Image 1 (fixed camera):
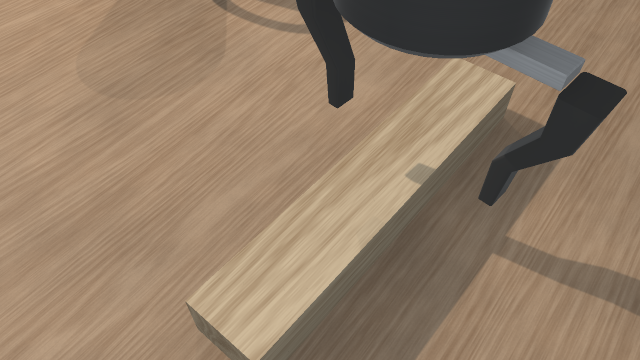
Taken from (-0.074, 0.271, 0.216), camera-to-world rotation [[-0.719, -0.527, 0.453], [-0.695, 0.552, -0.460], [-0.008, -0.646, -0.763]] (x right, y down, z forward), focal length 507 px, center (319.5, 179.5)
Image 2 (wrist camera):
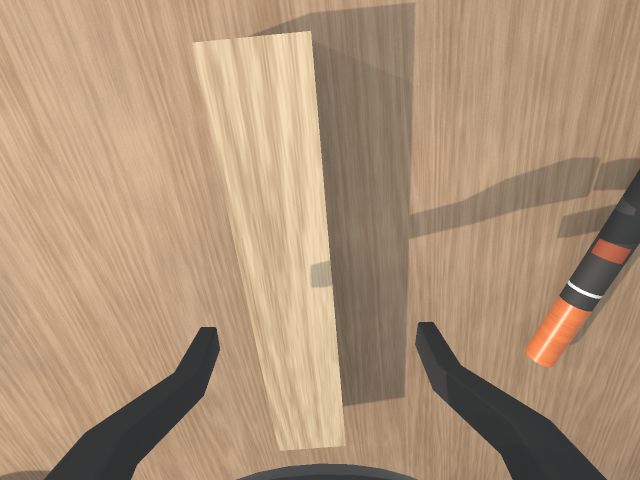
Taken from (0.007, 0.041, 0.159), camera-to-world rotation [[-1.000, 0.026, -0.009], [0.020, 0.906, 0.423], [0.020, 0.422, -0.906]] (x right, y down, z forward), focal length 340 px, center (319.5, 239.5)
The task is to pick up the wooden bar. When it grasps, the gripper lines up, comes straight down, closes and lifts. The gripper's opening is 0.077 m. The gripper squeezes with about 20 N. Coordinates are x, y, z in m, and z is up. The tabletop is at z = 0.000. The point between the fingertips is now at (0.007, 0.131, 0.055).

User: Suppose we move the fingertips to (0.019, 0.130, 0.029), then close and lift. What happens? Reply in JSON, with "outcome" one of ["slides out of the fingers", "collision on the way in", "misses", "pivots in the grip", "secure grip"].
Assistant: {"outcome": "misses"}
